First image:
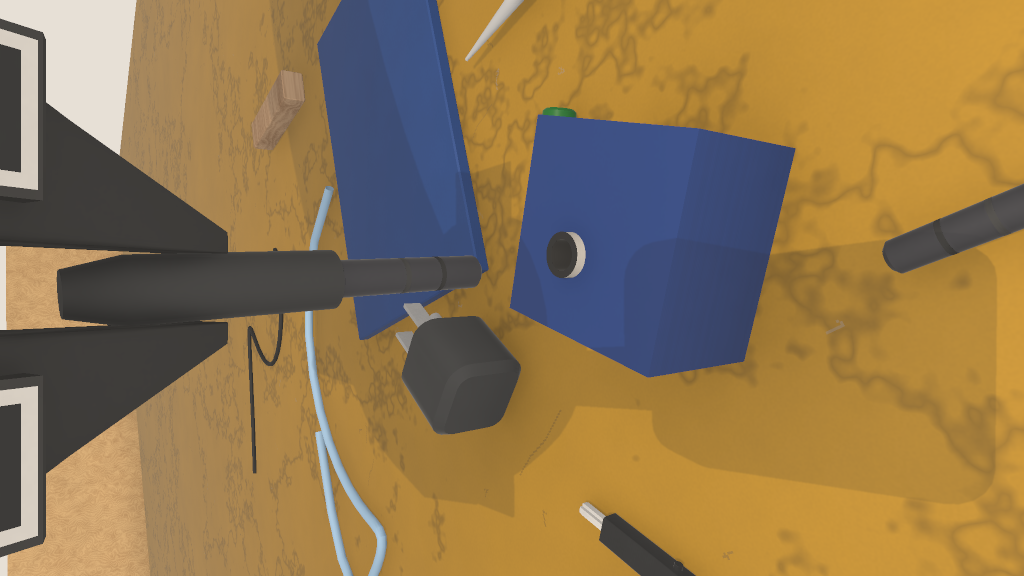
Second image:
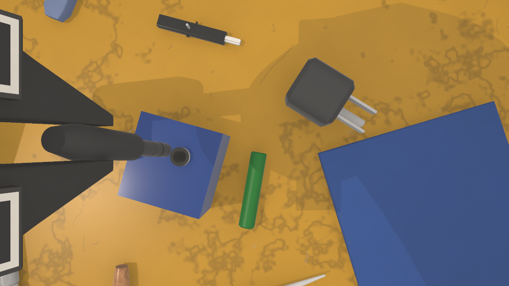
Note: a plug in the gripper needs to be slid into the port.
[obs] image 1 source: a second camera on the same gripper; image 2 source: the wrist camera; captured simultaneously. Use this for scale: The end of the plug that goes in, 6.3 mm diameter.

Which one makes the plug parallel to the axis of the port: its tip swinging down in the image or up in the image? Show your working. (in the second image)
Tip at [165, 150]
50 mm back along its center line: [96, 143]
If it were straight, that would be at [108, 149]
The difference has a component of 6.3 px up in the image
At about 3.42 px/mm, that's 6.3 / 3.42 = 1.8 mm
Its back end leans asin(1.8 / 50) = 2° that way, so its tip points down in the image
Answer: Up
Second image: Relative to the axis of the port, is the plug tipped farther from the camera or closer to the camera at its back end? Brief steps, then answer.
If it were straight, the plug would be seen about 19° from end-on
It's seen about 23° from end-on
Its back end leans 23 - 19 = 4° farther from the camera, so its tip points closer to the camera
Answer: Farther
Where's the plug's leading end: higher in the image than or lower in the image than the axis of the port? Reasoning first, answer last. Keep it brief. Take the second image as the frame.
Tip at [165, 150], port at [179, 156]
Gap along the axis ≈ 22.5 mm
Pushed straight in, it lands at [179, 150]
Its miss has a component of 6.4 px up in the image
Scale that way ≈ 1.9 px/mm
Offset = 6.4 / 1.9 = 3.4 mm
Answer: Higher
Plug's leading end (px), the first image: [475, 271]
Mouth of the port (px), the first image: [561, 254]
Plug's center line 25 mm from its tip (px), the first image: [358, 277]
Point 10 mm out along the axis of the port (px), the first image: [525, 254]
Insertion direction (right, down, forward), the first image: [0.80, -0.03, 0.60]
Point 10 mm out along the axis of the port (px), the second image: [173, 157]
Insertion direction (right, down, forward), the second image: [0.05, 0.03, 1.00]
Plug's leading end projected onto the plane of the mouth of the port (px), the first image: [561, 270]
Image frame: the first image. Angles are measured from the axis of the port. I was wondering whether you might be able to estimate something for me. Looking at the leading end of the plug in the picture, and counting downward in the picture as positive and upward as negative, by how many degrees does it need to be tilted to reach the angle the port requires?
+2°
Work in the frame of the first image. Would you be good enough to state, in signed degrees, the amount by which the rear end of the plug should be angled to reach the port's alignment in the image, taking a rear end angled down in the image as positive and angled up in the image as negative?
-2°
